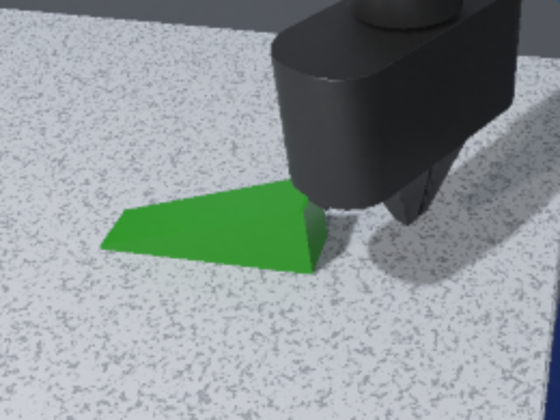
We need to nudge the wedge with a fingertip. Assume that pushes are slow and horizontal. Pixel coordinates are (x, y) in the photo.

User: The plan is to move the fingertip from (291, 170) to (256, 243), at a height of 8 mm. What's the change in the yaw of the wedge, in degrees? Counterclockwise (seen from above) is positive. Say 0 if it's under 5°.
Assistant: -33
